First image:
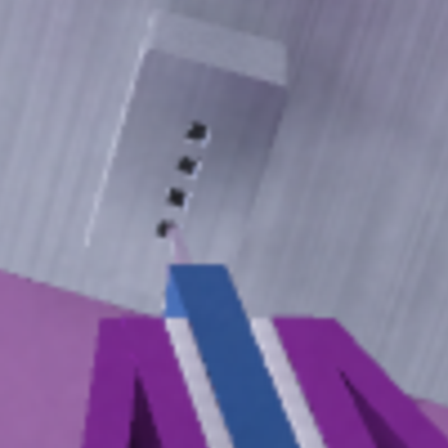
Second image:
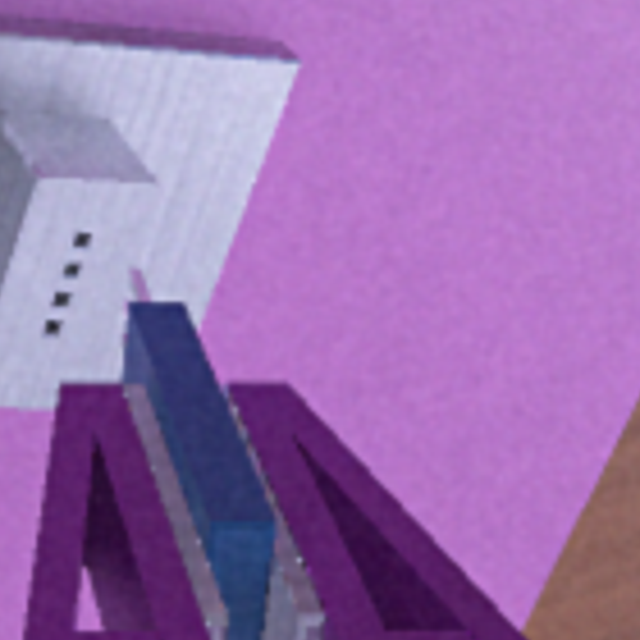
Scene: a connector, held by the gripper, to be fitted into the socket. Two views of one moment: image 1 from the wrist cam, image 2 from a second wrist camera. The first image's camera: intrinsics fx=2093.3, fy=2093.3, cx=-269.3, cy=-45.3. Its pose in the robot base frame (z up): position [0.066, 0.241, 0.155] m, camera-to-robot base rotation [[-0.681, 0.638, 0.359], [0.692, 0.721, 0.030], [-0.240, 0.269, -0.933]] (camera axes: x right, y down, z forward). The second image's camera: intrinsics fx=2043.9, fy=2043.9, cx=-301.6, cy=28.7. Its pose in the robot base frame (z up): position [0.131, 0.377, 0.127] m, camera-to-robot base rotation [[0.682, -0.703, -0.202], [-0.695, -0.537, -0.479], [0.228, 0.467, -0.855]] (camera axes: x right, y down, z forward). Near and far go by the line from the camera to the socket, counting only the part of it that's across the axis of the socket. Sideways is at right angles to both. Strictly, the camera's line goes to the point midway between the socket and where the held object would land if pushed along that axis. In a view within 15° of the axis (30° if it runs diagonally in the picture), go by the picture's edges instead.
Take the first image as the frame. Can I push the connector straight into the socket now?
No. Tilt the connector's back end 14° left and 6° closer to the camera, pivoting on its tip. Roll it 12° clockwise, as seen from its back end. Shift the connector 3.4 mm closer to the camera. Then guide it straight in.
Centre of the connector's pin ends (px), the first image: (168,281)
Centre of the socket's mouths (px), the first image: (182,182)
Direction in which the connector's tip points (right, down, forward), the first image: [0.01, -0.38, 0.92]
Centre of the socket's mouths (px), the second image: (67,285)
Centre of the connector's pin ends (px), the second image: (128,321)
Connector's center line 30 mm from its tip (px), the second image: (233,608)
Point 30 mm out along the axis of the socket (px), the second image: (261,576)
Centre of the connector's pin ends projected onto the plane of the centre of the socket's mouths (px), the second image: (75,245)
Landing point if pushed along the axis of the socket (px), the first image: (174,227)
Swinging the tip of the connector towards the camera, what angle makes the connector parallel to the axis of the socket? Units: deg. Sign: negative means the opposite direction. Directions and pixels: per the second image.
13
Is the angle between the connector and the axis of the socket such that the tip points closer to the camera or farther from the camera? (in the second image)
Farther
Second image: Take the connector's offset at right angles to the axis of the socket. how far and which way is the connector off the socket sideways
2.1 mm right
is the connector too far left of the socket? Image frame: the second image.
no
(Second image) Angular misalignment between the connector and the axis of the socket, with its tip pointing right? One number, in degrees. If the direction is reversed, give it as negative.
8
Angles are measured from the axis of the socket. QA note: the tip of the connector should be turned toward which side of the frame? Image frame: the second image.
Left
